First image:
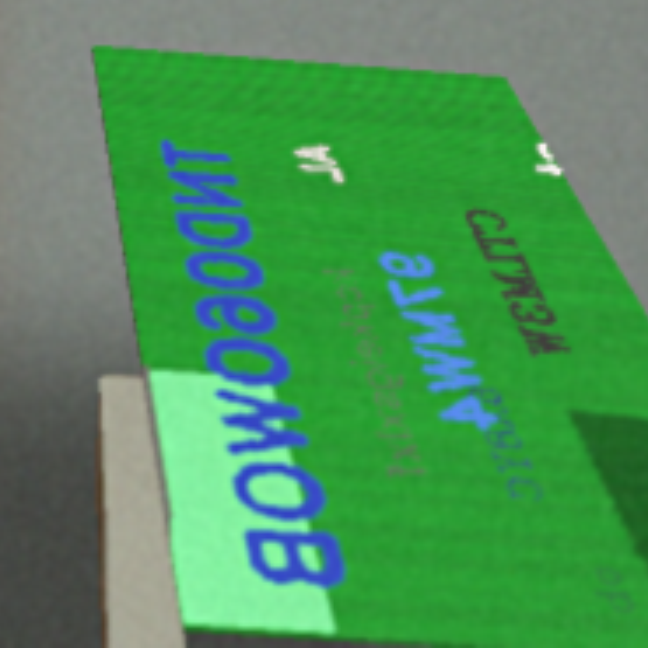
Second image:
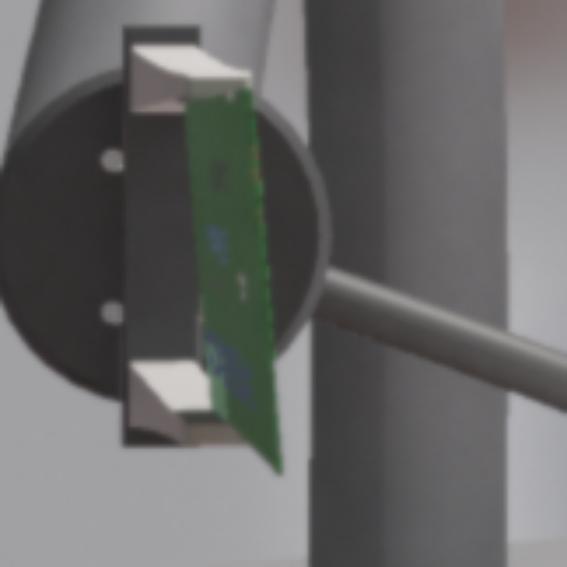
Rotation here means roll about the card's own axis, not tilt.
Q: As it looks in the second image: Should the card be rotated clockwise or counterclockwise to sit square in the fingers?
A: Clockwise

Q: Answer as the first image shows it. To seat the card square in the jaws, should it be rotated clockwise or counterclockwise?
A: Counterclockwise

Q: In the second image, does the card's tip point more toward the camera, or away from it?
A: Toward

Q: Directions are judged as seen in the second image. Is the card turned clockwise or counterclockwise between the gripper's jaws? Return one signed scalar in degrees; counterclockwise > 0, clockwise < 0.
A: +5
